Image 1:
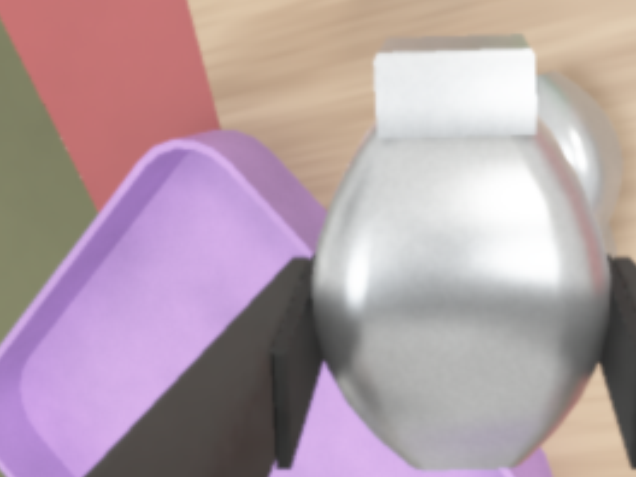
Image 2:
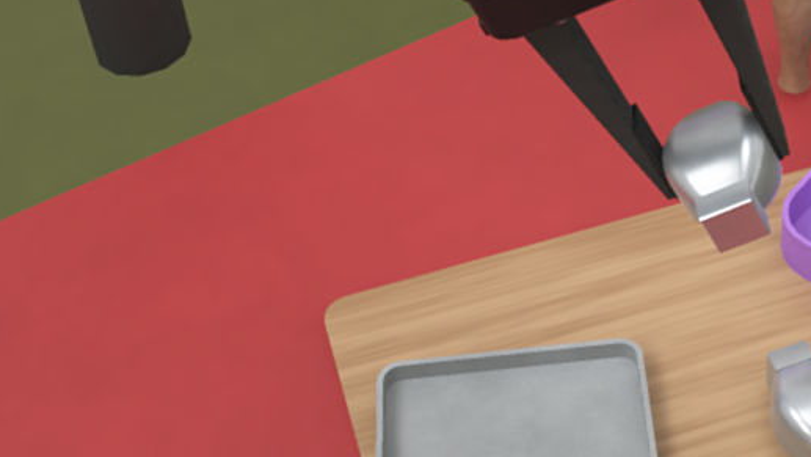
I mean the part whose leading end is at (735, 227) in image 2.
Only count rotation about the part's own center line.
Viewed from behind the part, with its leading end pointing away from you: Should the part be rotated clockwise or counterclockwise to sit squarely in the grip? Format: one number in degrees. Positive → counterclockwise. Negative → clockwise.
0
